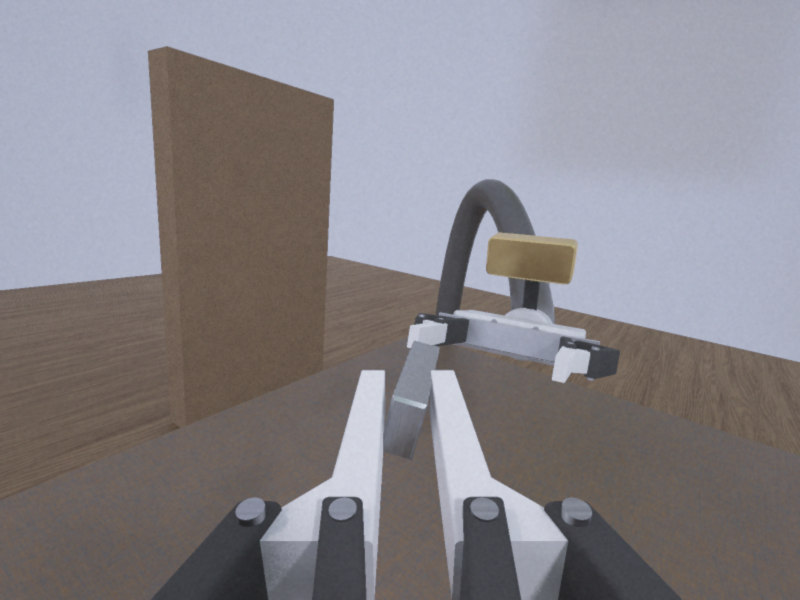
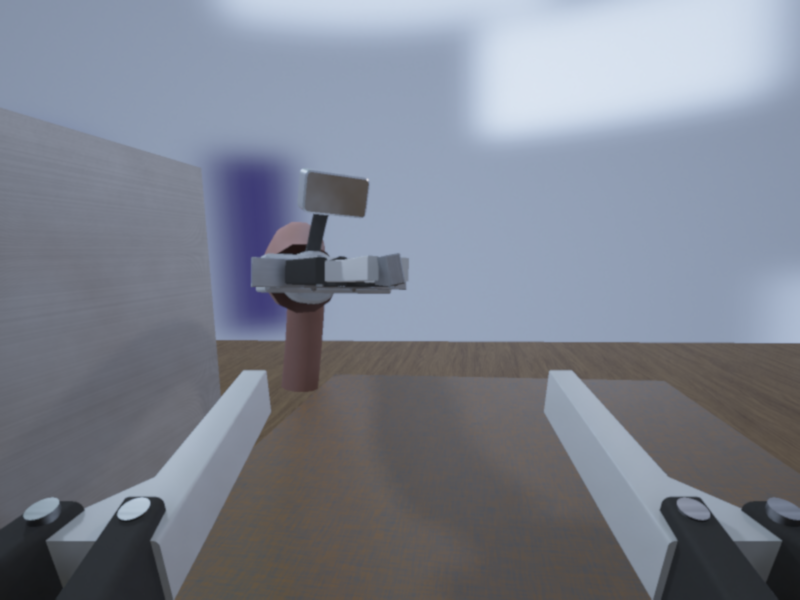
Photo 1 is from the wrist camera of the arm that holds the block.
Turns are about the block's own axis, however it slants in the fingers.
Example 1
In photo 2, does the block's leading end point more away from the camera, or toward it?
Toward

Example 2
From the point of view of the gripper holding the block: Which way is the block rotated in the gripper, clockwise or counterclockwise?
Clockwise
